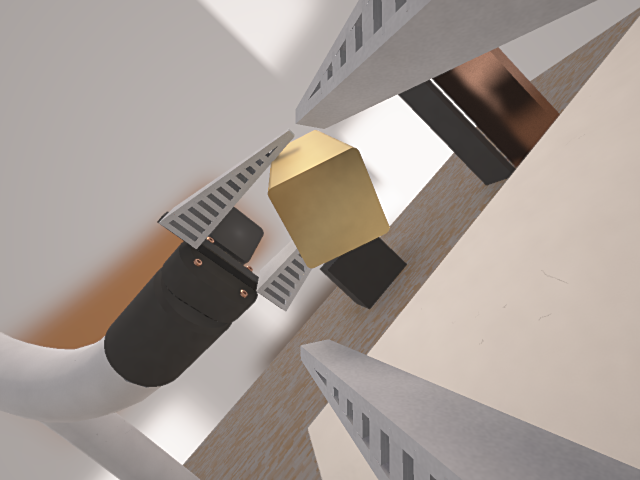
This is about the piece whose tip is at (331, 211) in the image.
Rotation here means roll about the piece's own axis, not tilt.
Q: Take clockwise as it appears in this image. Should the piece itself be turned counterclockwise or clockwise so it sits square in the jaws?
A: Counterclockwise

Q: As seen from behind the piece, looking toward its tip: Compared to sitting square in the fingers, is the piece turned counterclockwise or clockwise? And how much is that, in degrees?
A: 21° counterclockwise
